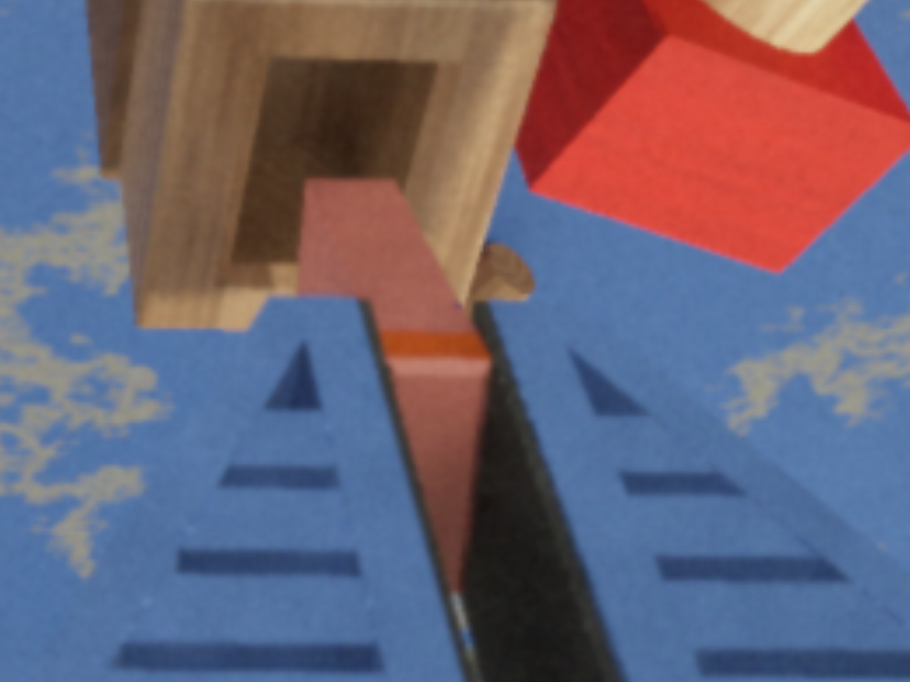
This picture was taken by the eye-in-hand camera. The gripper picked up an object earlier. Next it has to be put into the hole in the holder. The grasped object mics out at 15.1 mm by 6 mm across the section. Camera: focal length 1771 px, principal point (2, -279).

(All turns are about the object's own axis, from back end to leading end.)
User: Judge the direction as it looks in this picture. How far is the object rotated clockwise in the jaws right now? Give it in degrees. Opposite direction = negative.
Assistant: 0.0

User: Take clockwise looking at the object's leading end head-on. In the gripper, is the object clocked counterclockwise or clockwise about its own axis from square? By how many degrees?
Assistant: 0.0°
